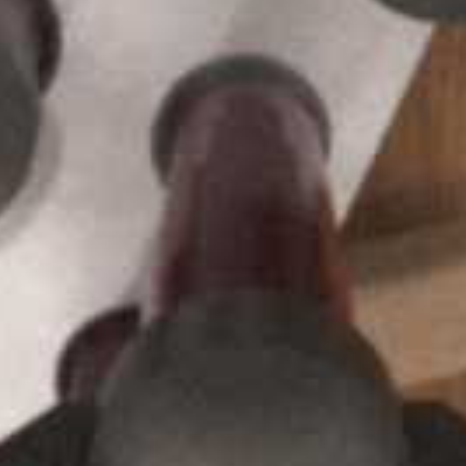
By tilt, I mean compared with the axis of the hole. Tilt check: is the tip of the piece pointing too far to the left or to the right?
right

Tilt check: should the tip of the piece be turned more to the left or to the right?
left
